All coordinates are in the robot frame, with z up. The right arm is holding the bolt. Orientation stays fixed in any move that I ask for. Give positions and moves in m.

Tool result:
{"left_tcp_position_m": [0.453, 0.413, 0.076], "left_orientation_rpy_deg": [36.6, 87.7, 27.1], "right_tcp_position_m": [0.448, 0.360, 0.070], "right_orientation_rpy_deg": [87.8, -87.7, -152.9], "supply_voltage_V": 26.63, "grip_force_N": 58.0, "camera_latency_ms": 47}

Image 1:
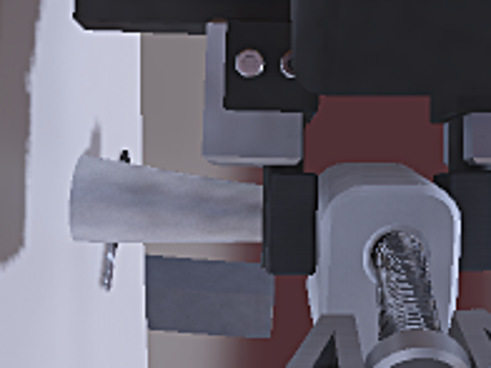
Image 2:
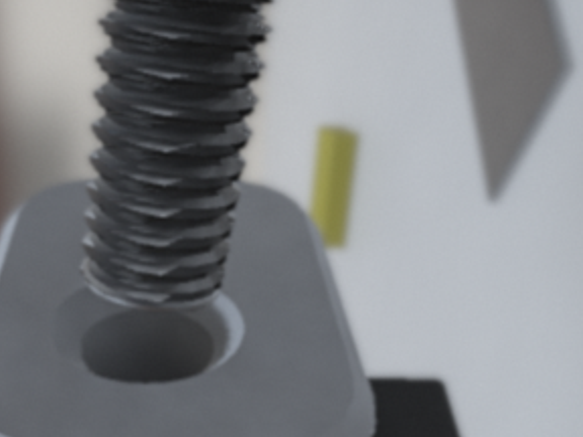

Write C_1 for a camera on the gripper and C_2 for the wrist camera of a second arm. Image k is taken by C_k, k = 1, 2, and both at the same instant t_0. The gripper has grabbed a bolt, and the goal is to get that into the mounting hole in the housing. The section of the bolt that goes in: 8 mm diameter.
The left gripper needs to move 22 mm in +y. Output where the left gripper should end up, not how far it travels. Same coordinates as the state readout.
[0.453, 0.435, 0.076]
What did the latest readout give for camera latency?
47 ms
